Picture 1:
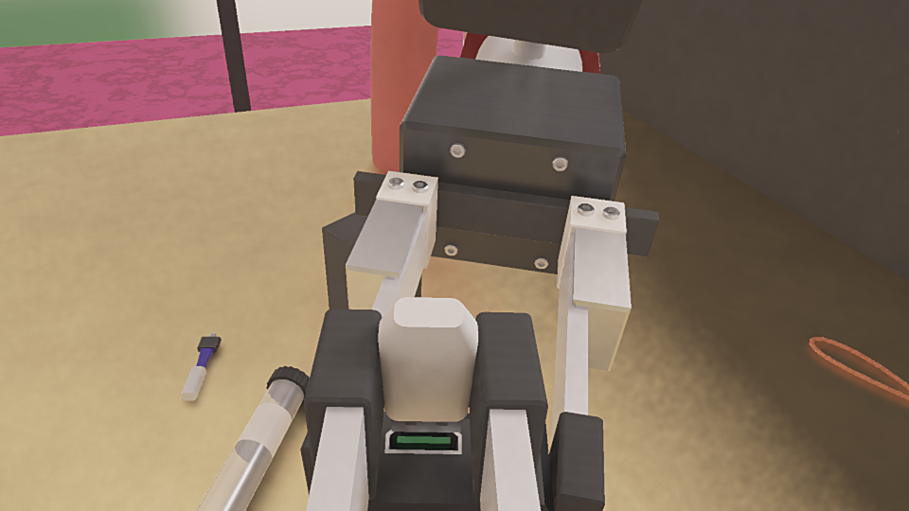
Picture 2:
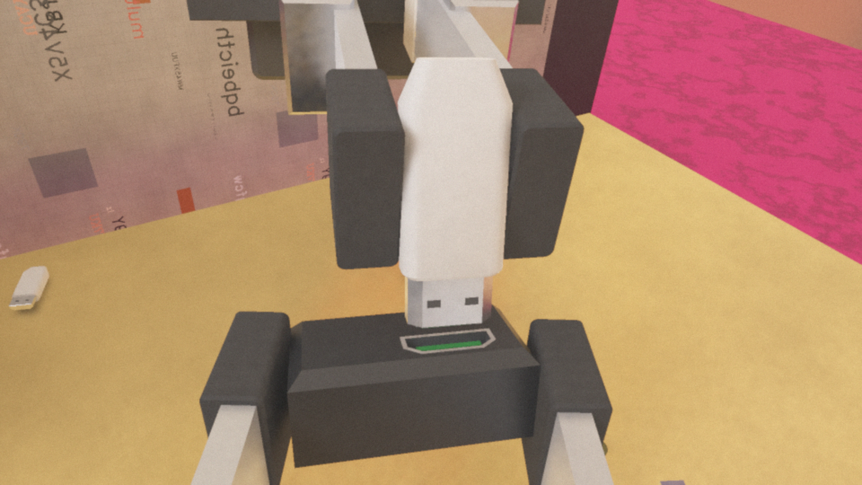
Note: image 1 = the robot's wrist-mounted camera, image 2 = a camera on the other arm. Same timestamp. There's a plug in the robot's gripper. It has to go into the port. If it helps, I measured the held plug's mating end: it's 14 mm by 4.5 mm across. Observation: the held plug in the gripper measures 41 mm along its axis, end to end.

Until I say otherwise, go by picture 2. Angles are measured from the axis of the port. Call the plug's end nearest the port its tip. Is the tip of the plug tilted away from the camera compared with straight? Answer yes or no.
yes

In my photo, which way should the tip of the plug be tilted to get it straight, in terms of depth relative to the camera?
Toward the camera

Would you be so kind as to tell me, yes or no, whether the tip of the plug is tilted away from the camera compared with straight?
Yes

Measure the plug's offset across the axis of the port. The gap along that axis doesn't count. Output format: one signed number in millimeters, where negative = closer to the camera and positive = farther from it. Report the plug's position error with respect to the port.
-1.7

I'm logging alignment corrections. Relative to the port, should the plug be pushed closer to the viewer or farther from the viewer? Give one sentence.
It should be pushed farther from the viewer.

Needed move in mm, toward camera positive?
-1.7 mm
